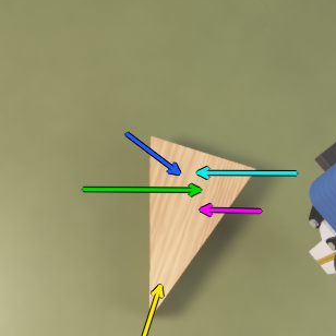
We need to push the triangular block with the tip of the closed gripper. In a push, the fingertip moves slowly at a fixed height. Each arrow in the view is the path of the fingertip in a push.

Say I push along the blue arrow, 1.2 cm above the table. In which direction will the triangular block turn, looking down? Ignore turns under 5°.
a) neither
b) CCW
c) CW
c
